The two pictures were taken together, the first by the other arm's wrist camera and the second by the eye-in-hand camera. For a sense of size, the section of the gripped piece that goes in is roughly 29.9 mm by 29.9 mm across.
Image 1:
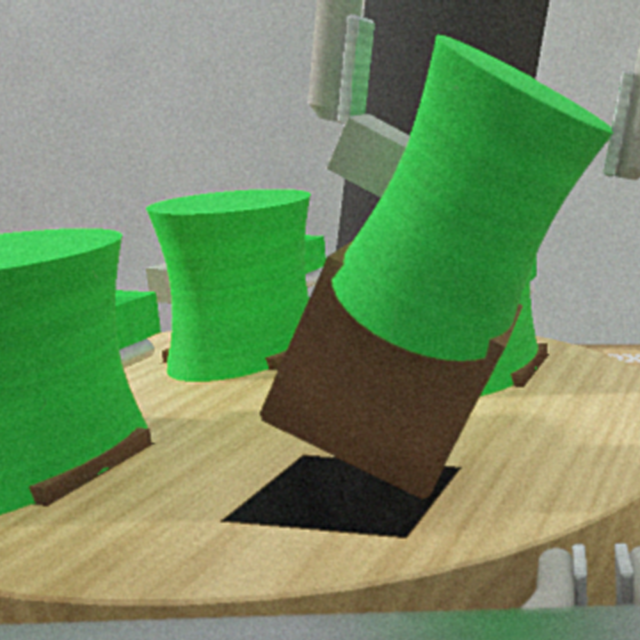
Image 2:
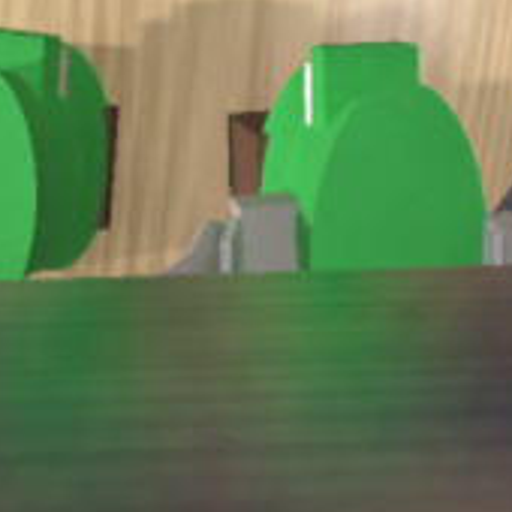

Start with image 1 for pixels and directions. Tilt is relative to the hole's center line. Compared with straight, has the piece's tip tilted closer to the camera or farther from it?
Farther from the camera.

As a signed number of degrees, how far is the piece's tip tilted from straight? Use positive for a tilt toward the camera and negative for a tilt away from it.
-8°

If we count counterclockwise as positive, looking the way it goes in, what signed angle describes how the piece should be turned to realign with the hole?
-8°

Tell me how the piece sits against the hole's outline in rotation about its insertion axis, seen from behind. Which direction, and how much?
Counterclockwise, 8 degrees

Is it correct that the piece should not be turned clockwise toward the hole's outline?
No

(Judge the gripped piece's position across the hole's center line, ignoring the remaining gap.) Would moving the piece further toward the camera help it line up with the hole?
Yes

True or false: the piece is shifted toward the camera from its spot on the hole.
False

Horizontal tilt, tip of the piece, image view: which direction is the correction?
Right

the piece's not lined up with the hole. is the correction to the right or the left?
to the left

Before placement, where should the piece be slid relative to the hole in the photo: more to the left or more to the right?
It should be slid more to the left.
